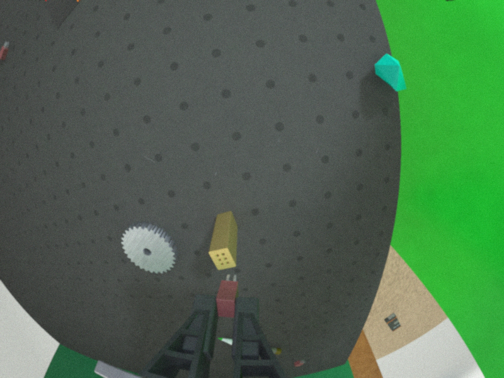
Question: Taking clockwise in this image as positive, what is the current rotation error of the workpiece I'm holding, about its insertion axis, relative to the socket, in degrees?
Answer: +17°

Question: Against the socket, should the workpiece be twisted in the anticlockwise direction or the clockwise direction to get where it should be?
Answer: anticlockwise

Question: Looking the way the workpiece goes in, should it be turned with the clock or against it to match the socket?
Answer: Against it

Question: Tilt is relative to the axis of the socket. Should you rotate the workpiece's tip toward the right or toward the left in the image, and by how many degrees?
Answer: Toward the left, 6°

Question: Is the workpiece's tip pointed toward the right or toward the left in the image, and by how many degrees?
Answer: Toward the right, 6°

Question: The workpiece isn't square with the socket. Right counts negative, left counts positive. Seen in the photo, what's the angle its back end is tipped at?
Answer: 6°

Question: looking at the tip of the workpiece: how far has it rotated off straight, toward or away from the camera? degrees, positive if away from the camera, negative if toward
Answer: +10°

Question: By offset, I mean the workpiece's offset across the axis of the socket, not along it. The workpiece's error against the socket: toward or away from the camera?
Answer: Away

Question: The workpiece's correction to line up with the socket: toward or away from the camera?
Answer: Toward

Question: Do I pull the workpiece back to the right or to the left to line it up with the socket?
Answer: left

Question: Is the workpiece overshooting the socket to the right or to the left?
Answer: right

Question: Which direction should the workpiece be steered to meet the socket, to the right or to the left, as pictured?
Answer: It should be steered to the left.
